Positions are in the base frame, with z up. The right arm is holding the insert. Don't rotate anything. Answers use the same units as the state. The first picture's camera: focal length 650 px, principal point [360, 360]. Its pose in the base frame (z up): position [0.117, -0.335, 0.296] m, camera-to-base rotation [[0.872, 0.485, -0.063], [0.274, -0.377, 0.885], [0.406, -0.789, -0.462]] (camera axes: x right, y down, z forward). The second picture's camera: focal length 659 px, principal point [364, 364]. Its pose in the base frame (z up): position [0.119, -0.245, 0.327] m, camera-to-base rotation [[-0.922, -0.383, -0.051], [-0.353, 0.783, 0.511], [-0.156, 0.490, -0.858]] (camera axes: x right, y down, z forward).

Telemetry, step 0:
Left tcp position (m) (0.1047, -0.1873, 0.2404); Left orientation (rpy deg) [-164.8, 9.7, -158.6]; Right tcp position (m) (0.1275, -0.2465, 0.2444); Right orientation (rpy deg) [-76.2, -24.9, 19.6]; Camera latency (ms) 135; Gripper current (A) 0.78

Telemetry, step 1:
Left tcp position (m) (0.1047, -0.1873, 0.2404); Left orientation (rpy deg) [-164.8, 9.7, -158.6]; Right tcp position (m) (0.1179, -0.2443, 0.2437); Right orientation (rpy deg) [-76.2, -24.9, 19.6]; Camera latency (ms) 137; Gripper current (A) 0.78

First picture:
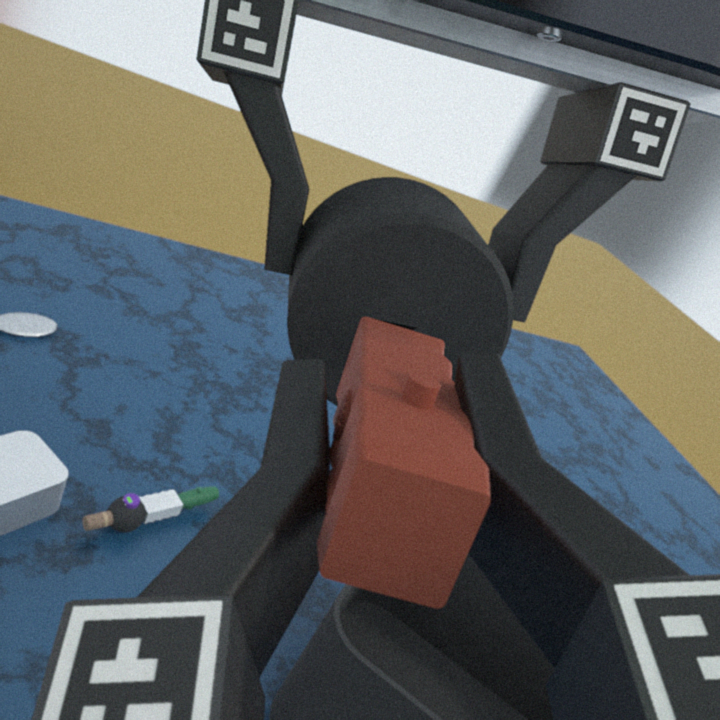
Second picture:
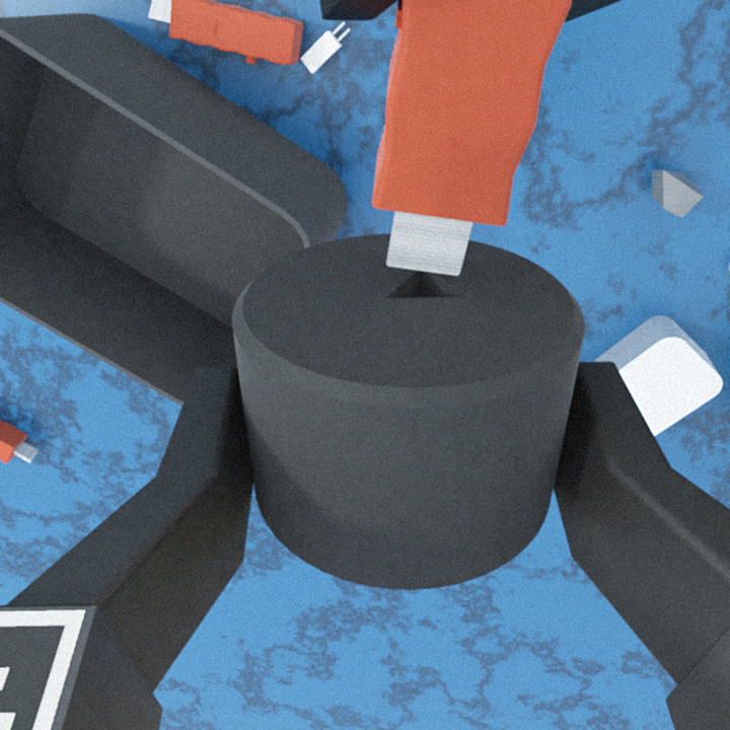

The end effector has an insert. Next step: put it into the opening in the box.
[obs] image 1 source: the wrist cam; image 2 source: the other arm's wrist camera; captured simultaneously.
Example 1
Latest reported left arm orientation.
[-164.8, 9.7, -158.6]
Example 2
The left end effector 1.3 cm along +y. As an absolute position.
(0.1047, -0.1743, 0.2404)
